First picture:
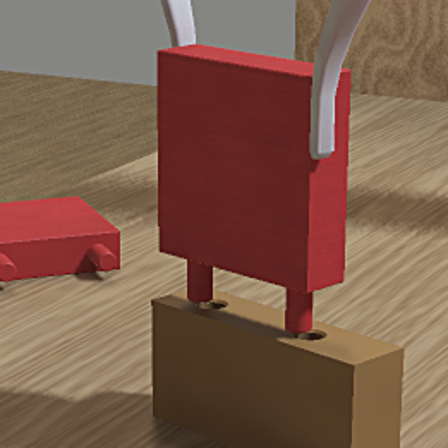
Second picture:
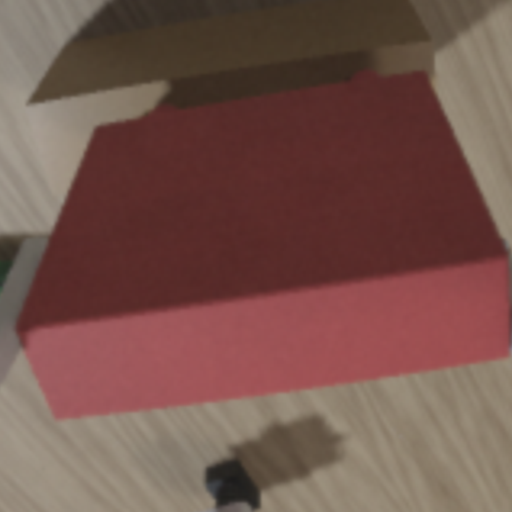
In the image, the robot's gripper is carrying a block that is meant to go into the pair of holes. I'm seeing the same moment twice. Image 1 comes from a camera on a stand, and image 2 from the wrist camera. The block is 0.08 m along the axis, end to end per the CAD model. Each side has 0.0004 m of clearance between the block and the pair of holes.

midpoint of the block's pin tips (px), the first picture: [248, 314]
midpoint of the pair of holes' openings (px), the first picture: [259, 319]
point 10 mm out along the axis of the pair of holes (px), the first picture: [259, 288]
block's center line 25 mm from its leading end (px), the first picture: [248, 237]
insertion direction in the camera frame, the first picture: [0.01, 0.92, 0.38]
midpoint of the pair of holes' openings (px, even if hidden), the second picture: [257, 114]
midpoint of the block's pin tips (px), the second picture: [265, 103]
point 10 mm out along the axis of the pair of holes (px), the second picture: [257, 134]
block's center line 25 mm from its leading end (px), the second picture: [265, 156]
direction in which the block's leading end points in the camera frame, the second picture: [-0.01, -0.53, 0.85]
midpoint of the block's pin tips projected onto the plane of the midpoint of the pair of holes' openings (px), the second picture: [265, 100]
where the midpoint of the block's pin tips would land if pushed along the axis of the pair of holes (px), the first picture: [248, 319]
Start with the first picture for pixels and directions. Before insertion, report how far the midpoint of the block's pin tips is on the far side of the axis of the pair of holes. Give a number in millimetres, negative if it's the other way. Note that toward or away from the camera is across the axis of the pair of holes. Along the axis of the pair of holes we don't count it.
-0.6
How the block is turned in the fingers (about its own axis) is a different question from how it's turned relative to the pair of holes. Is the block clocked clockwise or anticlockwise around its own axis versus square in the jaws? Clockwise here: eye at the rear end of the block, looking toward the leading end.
anticlockwise
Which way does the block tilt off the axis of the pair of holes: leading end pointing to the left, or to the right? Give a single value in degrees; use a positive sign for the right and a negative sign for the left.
0
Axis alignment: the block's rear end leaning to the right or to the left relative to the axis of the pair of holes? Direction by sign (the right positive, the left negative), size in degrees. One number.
0
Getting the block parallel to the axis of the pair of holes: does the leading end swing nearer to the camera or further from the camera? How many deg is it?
0°
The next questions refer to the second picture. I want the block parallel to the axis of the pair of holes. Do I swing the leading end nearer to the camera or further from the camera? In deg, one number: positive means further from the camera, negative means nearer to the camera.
0
